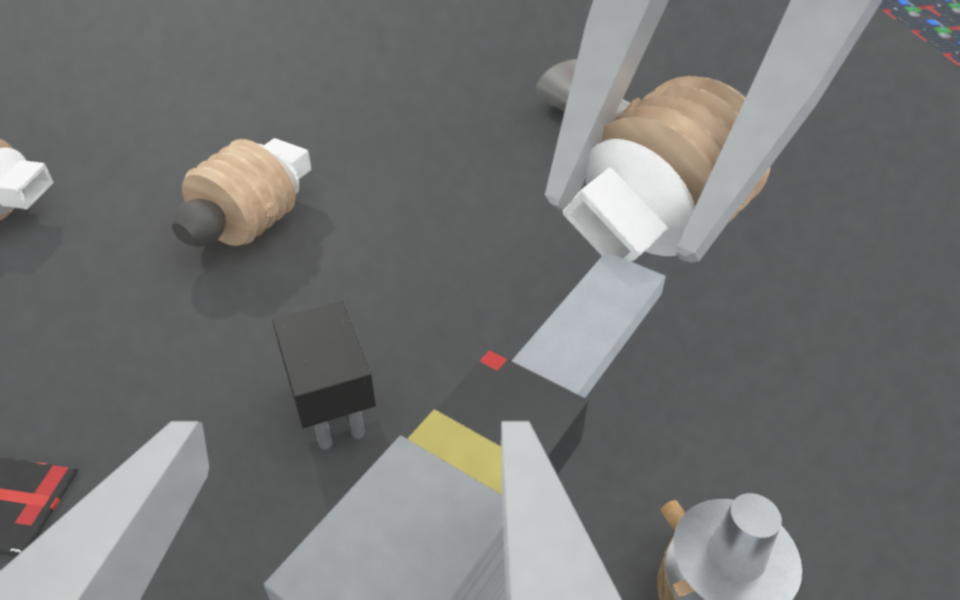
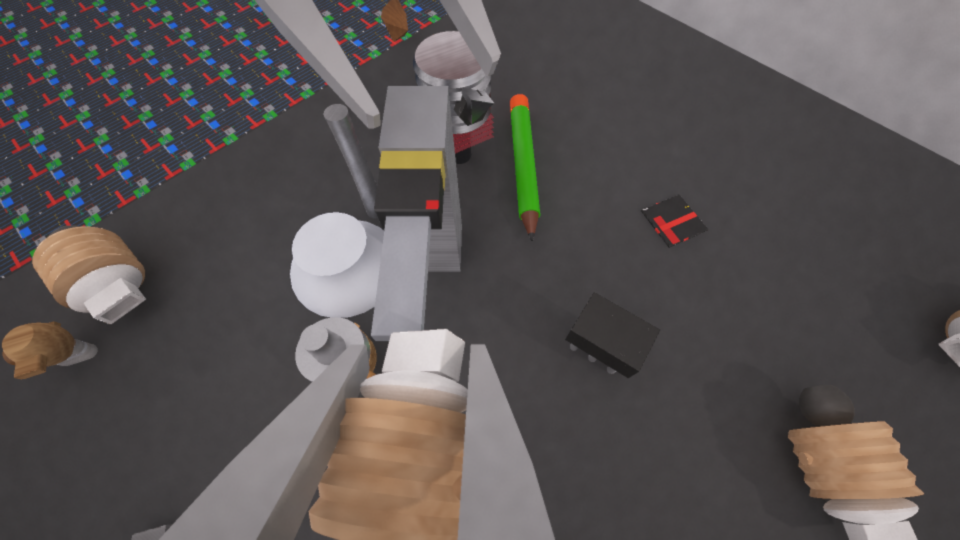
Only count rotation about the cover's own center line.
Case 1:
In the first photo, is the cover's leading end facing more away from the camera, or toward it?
Toward
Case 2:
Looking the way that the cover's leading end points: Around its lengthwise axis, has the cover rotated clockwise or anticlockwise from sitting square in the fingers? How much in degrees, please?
Anticlockwise, 27.7°
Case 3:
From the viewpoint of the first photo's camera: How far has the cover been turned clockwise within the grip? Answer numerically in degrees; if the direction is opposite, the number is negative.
27.7
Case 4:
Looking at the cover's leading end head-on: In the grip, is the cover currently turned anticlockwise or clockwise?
Clockwise
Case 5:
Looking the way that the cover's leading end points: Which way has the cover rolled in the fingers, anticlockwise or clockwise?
Anticlockwise
